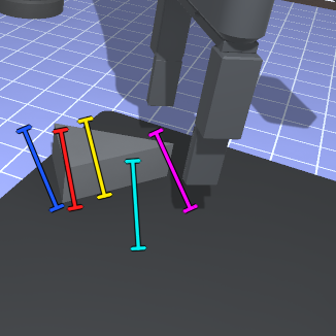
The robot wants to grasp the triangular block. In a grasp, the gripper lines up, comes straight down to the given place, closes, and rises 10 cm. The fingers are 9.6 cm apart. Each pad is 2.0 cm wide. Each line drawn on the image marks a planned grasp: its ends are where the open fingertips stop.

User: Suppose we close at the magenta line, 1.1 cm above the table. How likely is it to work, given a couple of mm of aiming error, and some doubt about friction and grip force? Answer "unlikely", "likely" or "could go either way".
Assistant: likely
